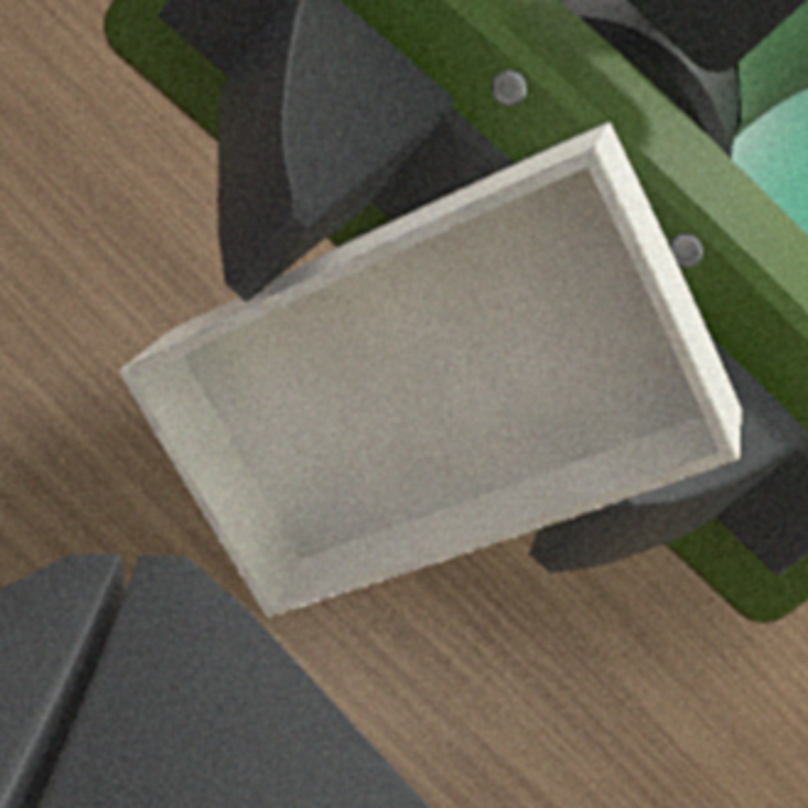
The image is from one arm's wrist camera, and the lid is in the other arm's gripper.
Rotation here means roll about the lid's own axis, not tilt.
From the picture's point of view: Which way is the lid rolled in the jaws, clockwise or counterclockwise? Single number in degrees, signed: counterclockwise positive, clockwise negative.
-22
